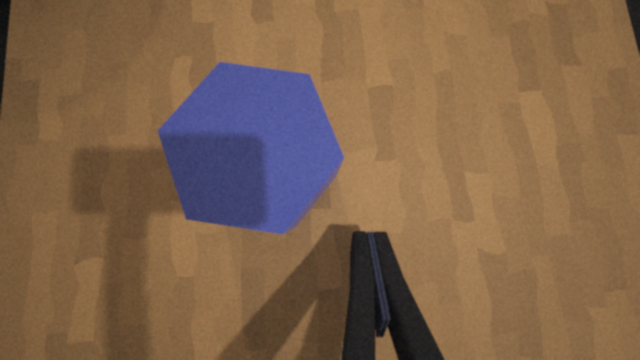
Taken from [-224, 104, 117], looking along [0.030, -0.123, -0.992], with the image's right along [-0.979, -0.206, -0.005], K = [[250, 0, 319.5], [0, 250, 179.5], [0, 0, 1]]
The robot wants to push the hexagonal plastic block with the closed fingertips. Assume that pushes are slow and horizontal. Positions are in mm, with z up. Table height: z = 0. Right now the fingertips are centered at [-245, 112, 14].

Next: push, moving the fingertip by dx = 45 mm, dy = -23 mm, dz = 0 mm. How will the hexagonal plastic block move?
It slides along with almost no turn.

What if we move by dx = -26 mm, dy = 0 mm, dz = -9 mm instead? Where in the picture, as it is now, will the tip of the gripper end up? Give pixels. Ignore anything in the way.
[423, 252]

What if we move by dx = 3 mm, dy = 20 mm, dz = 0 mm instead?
[351, 290]
